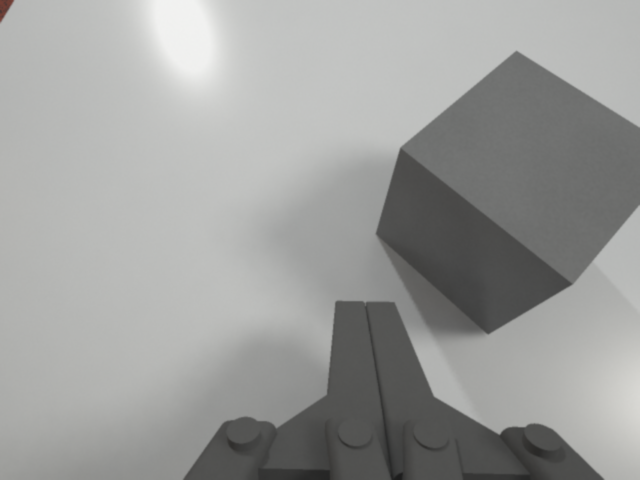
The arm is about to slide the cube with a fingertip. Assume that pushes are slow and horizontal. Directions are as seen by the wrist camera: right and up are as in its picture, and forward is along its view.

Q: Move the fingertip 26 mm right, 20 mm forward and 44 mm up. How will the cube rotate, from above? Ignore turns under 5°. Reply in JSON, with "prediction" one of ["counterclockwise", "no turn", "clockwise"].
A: {"prediction": "clockwise"}

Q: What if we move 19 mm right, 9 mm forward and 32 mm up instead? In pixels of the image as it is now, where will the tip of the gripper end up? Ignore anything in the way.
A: (432, 208)

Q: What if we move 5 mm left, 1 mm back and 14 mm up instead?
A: (342, 281)

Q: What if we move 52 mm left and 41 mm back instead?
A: (13, 412)
